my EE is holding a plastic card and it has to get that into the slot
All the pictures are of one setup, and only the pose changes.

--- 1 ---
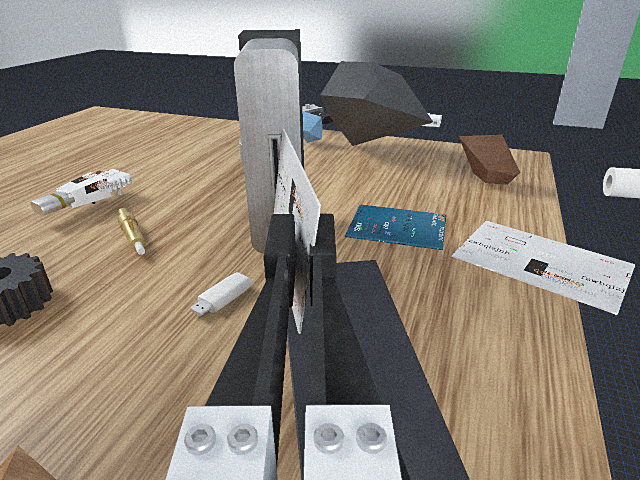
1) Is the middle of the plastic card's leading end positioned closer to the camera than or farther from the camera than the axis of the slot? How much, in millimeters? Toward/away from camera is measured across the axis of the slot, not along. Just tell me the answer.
6.4 mm closer

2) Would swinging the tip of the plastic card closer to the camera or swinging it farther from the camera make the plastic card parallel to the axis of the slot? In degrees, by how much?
1° closer

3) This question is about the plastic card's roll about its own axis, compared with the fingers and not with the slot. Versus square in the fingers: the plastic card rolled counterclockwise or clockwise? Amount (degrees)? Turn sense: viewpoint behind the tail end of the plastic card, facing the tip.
9° clockwise

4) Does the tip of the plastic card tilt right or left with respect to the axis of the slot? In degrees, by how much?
9° left

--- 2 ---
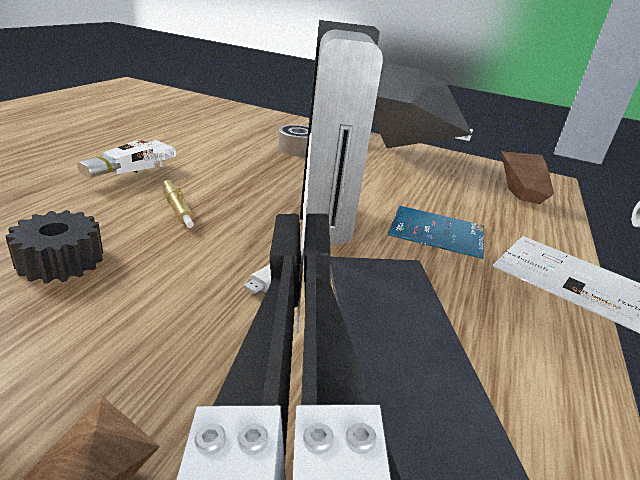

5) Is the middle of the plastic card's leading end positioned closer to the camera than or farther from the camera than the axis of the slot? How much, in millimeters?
1.2 mm closer

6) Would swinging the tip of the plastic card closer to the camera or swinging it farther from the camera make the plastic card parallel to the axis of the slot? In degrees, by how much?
3° closer

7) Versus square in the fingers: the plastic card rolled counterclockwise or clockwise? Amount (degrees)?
5° clockwise

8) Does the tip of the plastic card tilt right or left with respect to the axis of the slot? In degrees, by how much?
0°

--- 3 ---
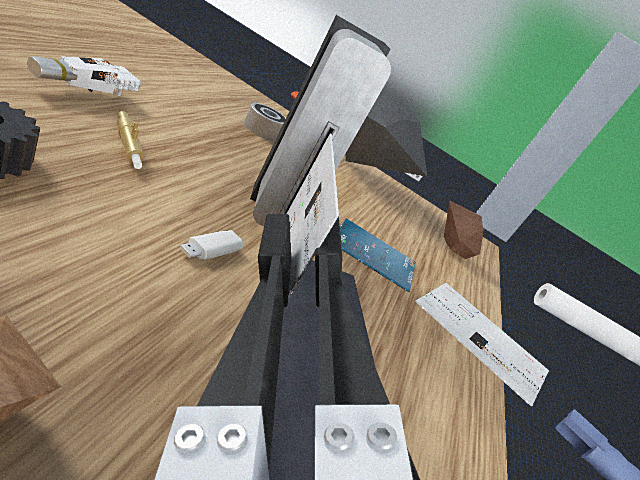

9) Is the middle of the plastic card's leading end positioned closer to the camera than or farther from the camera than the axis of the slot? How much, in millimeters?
0.3 mm farther

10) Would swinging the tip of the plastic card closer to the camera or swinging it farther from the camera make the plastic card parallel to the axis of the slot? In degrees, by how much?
0°

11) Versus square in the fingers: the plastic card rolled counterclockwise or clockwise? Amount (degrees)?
28° clockwise

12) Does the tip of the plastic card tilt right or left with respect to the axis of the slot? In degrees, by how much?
0°

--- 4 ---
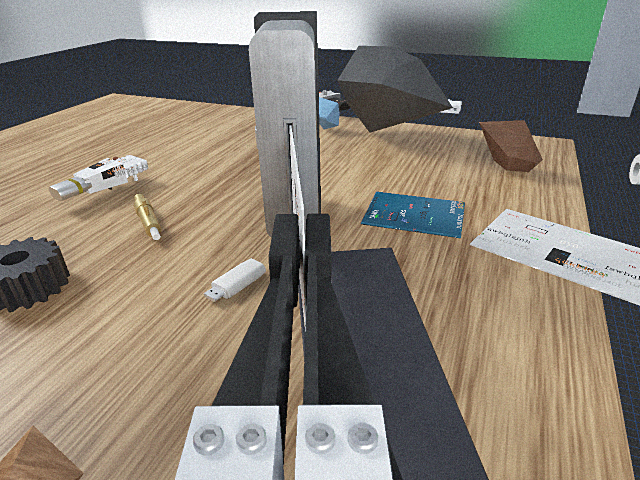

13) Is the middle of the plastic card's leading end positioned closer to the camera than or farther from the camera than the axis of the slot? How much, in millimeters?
0.3 mm closer

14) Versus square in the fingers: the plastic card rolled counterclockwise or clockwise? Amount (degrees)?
0°

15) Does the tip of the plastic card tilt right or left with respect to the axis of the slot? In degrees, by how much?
6° left

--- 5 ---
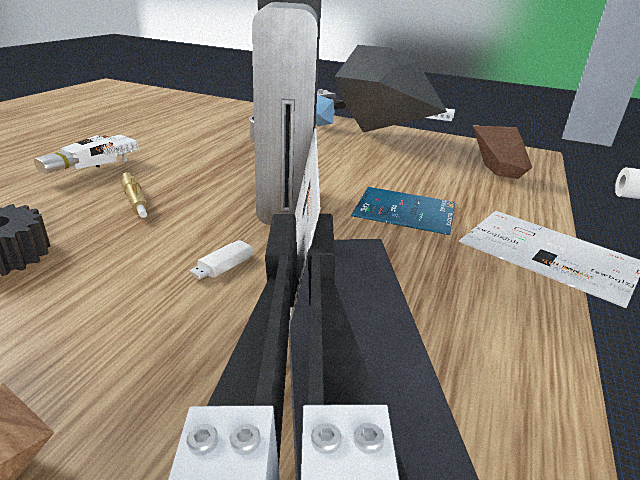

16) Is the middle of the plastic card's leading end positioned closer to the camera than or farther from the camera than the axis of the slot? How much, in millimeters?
8.2 mm farther

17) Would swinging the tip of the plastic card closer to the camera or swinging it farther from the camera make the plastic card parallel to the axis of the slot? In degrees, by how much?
0°

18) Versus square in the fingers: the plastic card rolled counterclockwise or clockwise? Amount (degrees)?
14° clockwise

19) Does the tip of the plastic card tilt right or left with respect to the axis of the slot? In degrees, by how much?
1° left

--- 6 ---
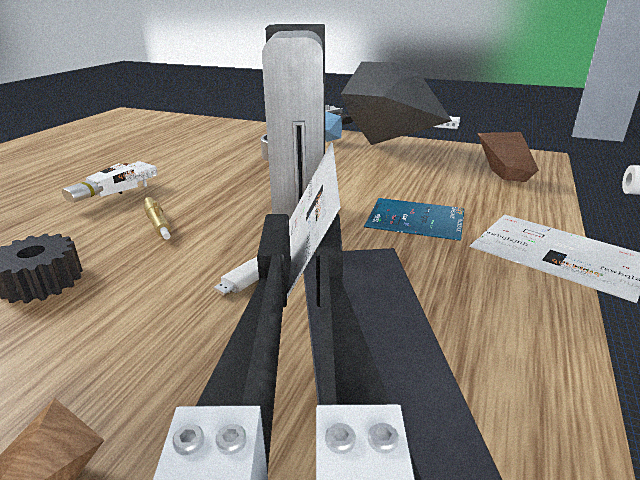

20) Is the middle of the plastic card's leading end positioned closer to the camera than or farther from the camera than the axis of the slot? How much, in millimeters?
1.6 mm farther

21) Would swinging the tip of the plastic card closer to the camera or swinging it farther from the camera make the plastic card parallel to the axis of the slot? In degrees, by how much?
3° closer

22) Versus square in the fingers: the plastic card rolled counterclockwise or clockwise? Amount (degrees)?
28° clockwise

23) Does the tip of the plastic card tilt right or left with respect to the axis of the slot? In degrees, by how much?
0°

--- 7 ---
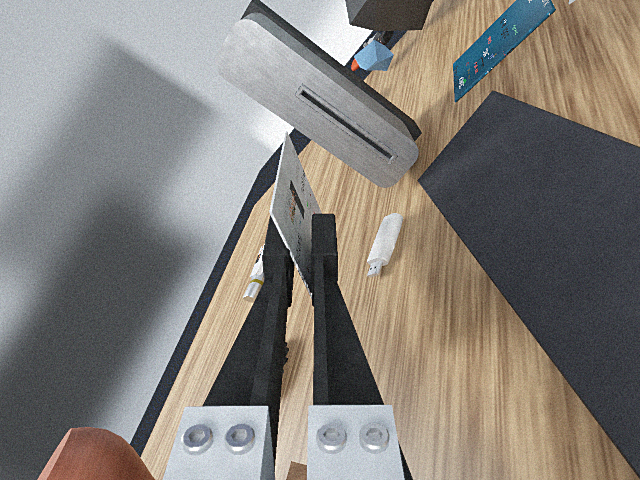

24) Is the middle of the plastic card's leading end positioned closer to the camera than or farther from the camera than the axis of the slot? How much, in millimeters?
25.3 mm farther

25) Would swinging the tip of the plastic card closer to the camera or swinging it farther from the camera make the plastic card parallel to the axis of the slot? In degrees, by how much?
0°

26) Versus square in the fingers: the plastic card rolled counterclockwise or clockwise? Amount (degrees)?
20° counterclockwise

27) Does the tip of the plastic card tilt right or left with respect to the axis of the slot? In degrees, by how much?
0°

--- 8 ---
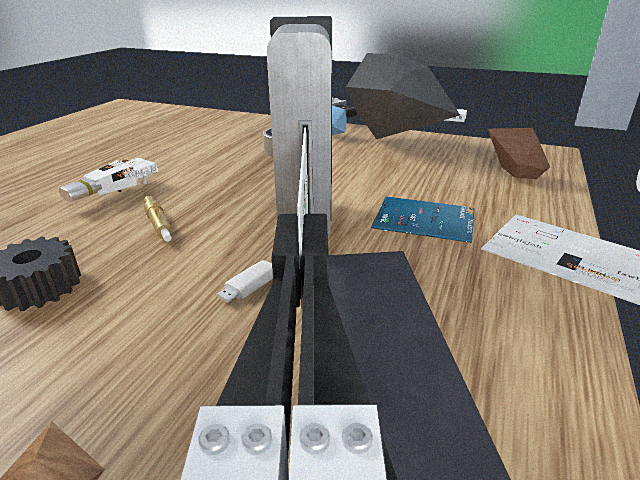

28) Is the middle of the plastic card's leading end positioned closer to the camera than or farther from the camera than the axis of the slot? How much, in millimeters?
0.0 mm

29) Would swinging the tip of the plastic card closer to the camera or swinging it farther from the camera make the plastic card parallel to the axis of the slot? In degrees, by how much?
0°

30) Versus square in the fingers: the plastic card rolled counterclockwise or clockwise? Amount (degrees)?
0°

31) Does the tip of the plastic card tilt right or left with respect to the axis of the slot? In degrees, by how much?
0°
